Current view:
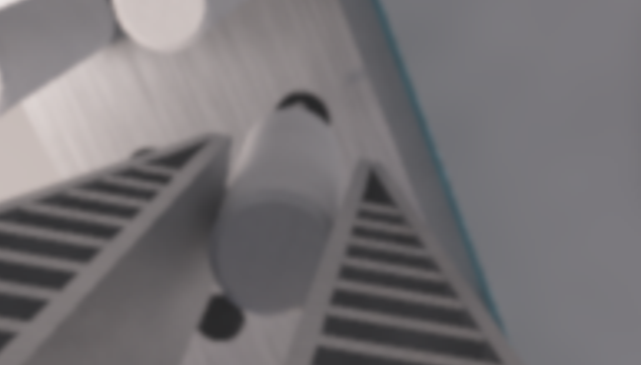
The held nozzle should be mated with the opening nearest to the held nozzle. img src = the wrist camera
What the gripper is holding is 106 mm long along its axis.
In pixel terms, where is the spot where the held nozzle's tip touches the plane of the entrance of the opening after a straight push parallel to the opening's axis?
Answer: [305, 99]
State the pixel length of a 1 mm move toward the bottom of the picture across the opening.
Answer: 5.4
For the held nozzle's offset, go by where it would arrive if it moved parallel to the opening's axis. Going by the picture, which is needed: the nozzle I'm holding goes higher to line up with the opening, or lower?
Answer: lower
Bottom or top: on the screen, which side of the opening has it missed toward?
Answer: top
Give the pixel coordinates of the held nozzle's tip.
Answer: [299, 108]
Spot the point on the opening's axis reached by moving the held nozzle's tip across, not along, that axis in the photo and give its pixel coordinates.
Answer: [296, 129]
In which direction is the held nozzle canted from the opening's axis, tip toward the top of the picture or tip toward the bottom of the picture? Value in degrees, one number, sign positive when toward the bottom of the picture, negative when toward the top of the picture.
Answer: 4
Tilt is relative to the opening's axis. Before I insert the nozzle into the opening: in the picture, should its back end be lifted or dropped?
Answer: Dropped
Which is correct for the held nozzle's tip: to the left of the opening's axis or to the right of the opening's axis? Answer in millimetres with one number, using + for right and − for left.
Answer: 1
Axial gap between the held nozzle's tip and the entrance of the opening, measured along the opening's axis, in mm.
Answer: Can't tell exactly from nearly end-on: about 0 to 24 mm. A look from the side would settle it.
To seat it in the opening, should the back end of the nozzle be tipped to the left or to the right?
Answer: left
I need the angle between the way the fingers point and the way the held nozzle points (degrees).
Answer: 8°
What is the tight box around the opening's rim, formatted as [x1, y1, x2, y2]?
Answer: [273, 90, 330, 147]
